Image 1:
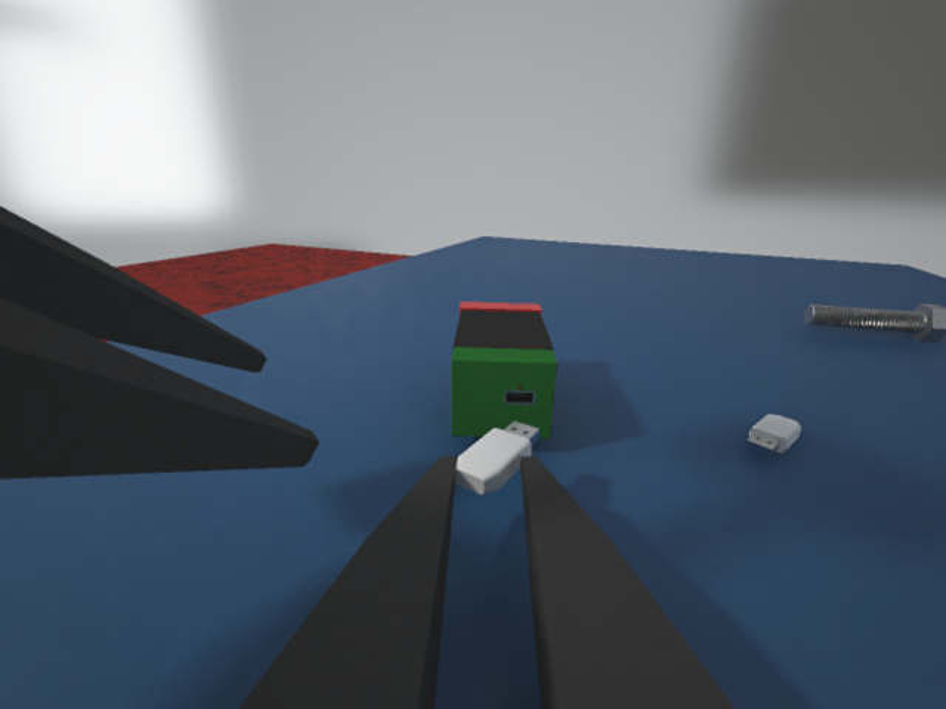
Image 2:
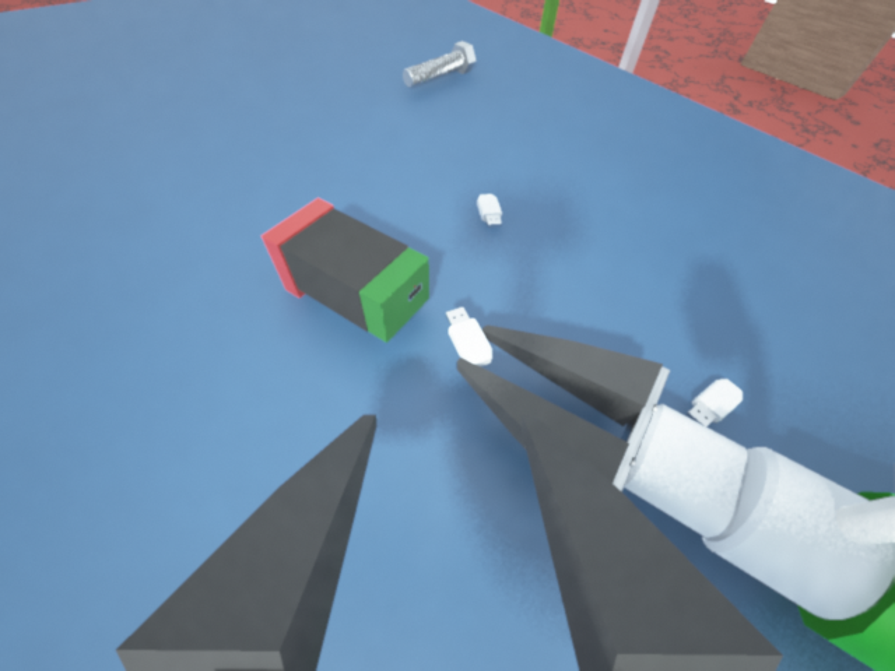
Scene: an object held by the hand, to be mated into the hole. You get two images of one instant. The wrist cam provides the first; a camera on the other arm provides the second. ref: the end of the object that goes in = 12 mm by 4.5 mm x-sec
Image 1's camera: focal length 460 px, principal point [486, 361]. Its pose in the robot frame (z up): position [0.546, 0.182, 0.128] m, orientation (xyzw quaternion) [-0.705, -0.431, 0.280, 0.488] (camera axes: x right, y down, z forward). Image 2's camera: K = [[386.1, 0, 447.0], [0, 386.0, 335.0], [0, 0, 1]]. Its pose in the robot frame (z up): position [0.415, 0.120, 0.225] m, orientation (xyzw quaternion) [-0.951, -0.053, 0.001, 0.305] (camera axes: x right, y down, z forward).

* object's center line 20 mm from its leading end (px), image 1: [500, 452]
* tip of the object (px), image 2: [454, 311]
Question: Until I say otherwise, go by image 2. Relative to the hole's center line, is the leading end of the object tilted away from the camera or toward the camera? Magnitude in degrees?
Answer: 19° away
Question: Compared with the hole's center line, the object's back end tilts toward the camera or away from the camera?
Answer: toward
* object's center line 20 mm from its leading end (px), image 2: [467, 336]
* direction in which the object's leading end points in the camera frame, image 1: [0.55, -0.32, 0.77]
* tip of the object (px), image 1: [526, 429]
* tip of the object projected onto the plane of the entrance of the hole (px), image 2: [415, 290]
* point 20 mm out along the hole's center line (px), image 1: [522, 418]
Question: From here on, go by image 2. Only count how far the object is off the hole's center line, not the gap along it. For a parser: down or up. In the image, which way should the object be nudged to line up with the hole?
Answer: down
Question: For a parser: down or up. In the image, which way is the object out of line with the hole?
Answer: up
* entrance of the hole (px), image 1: [519, 397]
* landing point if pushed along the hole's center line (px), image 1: [521, 396]
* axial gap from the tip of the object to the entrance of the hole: 30.7 mm
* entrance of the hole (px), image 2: [415, 292]
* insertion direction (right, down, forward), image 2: [-0.83, -0.47, 0.31]
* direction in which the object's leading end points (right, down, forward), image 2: [-0.38, -0.78, 0.50]
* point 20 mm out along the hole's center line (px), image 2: [439, 305]
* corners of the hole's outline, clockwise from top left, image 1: [506, 392], [533, 393], [532, 402], [505, 402]
